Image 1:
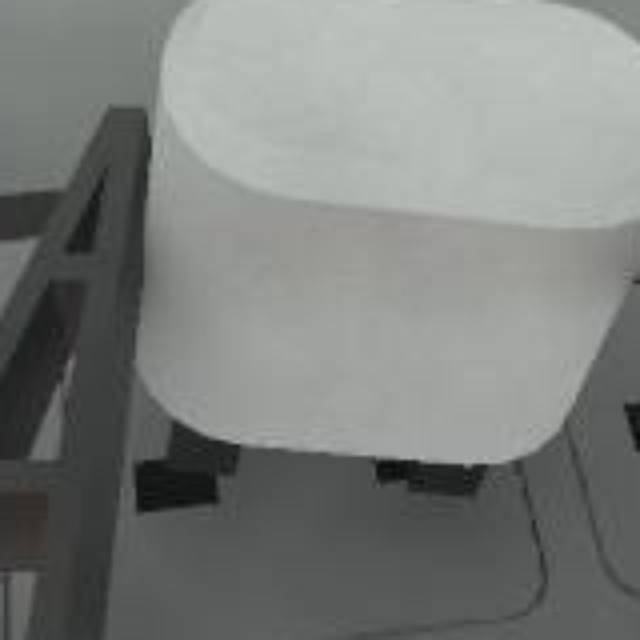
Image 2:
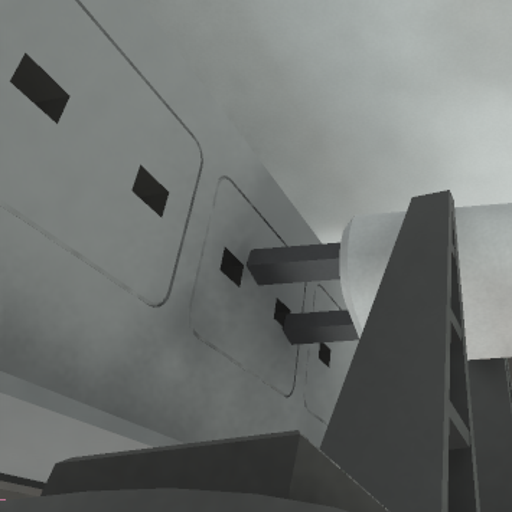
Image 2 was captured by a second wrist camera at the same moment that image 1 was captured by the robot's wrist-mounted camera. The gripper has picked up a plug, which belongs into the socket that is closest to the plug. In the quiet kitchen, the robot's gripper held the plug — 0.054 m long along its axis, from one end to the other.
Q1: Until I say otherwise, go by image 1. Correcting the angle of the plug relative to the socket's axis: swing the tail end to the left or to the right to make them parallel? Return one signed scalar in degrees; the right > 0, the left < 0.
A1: -6

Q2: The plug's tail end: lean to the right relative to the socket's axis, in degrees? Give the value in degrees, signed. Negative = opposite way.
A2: 6

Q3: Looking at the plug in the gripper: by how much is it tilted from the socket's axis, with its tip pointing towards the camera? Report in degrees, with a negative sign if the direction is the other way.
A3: 1

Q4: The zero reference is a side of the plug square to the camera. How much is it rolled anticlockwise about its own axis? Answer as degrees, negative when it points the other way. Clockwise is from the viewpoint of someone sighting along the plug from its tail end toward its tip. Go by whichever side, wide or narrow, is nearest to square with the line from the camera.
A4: 13

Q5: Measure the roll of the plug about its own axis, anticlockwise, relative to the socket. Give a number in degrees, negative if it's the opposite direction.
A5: -10

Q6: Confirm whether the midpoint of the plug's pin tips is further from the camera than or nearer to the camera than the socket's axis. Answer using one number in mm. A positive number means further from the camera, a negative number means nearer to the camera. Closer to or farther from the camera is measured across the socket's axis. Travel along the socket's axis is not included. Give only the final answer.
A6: -0.6
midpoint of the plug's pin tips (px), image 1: (321, 466)
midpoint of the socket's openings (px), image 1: (295, 468)
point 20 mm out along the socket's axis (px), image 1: (302, 350)
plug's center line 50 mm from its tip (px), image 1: (425, 108)
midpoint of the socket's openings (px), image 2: (259, 292)
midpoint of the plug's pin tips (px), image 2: (270, 300)
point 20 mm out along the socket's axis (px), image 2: (352, 280)
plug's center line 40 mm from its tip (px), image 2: (461, 286)
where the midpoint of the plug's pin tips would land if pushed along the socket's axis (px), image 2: (263, 301)
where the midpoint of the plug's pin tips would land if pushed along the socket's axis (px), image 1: (321, 475)

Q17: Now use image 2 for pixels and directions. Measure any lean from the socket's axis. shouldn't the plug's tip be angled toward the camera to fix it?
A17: no

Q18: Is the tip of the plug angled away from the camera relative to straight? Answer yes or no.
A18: no

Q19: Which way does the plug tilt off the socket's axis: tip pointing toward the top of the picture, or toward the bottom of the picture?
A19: up
